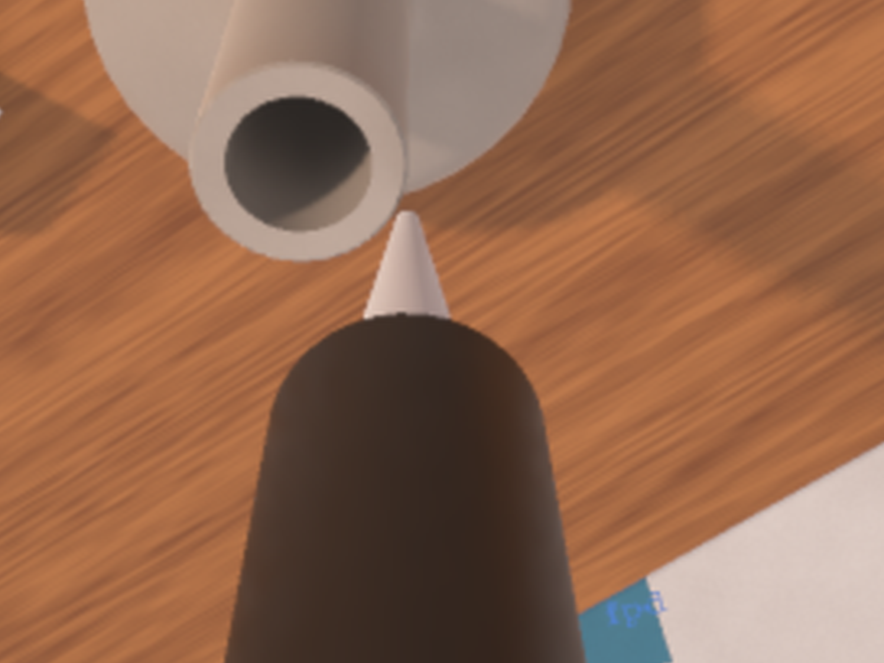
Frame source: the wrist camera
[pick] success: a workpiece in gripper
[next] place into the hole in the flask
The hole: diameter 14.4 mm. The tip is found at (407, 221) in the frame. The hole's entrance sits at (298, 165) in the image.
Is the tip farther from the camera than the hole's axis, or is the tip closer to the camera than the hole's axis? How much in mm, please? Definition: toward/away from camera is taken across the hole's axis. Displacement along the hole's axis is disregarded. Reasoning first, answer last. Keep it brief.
Tip at (407, 221), hole at (298, 165)
Gap along the axis ≈ 3.3 mm
Pushed straight in, it lands at (407, 206)
Its miss has a component of 32.8 px farther from the camera
Scale that way ≈ 9.35 px/mm
Offset = 32.8 / 9.35 = 3.5 mm
Answer: 3.5 mm farther

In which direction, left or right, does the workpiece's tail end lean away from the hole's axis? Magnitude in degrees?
1° left

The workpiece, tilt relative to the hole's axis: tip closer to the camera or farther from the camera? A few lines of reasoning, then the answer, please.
If it were straight, the workpiece would be seen about 26° from end-on
It's seen about 20° from end-on
Its tail end leans 26 - 20 = 6° closer to the camera, so its tip points farther from the camera
Answer: farther

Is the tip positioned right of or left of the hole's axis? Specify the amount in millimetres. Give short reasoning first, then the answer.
Tip at (407, 221), hole at (298, 165)
Gap along the axis ≈ 3.3 mm
Pushed straight in, it lands at (407, 206)
Its miss has a component of 112.2 px right
Scale that way ≈ 10.29 px/mm
Offset = 112.2 / 10.29 = 10.9 mm
Answer: 10.9 mm right

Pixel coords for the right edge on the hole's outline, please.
(372, 170)

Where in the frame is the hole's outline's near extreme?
(302, 96)

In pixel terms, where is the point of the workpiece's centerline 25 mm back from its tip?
(407, 325)

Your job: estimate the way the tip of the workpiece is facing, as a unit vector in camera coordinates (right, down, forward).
[-0.01, -0.24, 0.97]
